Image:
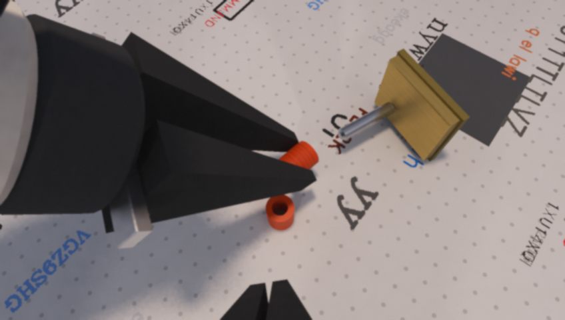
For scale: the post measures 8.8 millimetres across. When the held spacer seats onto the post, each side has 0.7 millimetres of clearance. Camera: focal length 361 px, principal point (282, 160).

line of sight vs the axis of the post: 69.1°
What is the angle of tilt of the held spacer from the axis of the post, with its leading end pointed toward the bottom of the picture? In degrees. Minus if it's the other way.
-9.6
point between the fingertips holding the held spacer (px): (299, 161)
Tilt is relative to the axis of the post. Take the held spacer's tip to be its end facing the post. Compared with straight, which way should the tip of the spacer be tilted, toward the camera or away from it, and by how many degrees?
Toward the camera, 8.9°
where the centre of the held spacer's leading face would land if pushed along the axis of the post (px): (340, 134)
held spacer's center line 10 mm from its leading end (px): (298, 160)
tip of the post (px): (339, 135)
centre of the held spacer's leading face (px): (309, 151)
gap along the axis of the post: 24.4 mm
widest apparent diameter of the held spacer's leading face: 28 px
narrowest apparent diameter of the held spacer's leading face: 11 px
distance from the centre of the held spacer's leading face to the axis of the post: 1.7 mm
